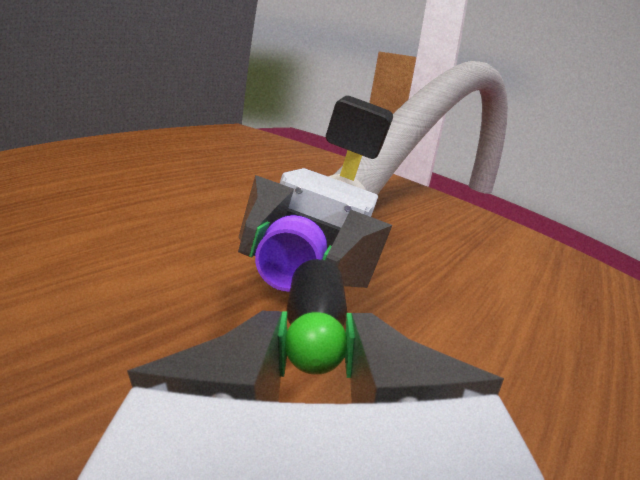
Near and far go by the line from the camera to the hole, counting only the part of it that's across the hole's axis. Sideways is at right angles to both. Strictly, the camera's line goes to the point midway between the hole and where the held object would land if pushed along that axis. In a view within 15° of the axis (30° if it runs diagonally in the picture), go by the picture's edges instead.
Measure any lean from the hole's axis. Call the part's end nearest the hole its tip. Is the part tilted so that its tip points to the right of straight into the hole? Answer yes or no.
no

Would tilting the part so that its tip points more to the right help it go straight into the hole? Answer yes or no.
yes

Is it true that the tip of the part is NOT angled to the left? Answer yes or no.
no

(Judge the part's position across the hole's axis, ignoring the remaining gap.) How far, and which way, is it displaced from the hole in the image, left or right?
16.8 mm right
